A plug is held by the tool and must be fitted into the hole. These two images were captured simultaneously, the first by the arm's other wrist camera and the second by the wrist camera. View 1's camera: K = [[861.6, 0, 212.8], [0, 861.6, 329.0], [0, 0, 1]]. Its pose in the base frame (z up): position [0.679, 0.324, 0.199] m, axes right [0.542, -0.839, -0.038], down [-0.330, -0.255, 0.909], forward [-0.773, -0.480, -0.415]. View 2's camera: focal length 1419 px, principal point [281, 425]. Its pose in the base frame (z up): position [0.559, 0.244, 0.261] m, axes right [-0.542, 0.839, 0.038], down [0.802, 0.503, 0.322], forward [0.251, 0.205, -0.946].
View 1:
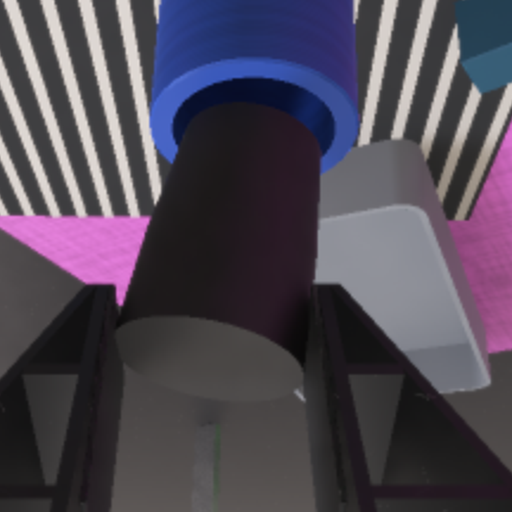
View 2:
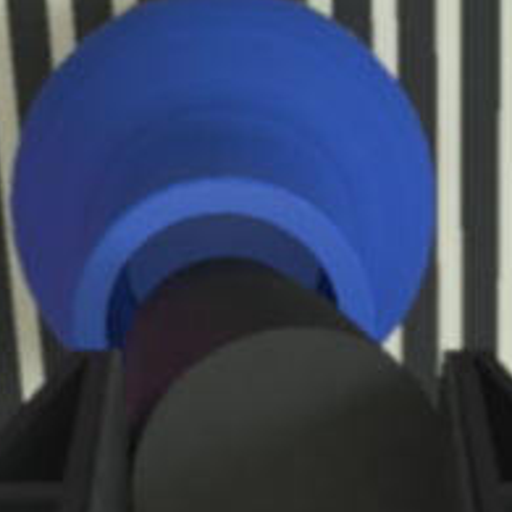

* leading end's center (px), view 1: [252, 149]
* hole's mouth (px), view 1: [253, 132]
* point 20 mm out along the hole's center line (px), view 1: [250, 247]
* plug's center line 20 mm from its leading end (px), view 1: [227, 265]
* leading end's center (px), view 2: [225, 354]
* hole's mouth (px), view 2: [223, 329]
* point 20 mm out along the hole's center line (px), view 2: [223, 386]
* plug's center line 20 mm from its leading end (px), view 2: [259, 419]
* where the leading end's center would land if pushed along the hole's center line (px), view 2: [225, 343]
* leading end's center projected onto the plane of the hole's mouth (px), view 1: [252, 126]
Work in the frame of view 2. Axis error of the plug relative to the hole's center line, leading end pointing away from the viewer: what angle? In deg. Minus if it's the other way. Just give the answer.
-1
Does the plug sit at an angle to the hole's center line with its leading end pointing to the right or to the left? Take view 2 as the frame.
left
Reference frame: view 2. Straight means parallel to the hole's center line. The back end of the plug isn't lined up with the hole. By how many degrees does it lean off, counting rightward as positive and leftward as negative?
+9°
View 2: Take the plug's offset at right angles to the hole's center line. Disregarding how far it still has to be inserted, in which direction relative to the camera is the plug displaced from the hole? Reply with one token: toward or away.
away
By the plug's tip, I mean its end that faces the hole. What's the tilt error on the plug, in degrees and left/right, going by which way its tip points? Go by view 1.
9° right
